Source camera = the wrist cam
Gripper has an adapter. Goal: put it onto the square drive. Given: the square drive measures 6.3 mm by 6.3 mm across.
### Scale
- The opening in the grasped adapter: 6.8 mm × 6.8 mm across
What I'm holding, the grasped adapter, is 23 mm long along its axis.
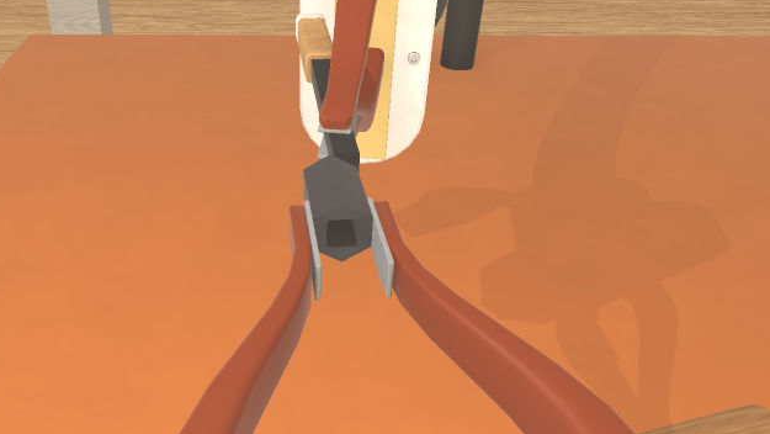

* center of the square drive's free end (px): (346, 164)
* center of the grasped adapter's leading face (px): (329, 181)
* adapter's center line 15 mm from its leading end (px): (337, 213)
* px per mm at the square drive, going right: 4.2
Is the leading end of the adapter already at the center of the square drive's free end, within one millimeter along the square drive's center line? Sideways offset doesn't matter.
no
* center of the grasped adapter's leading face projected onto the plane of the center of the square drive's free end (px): (328, 175)
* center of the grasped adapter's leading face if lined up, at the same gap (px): (347, 170)
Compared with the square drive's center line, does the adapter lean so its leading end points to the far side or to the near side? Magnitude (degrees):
far side, 3°
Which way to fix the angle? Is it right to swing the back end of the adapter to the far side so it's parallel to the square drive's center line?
yes
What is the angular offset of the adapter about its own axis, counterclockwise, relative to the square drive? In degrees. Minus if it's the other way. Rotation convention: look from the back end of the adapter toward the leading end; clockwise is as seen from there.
0
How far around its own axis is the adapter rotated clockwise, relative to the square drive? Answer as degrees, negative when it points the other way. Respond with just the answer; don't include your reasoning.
0
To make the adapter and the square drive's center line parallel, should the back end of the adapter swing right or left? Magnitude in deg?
left, 1°
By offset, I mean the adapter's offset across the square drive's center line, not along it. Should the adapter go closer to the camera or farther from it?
Closer
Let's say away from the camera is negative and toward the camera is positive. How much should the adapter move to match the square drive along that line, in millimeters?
+1.7 mm
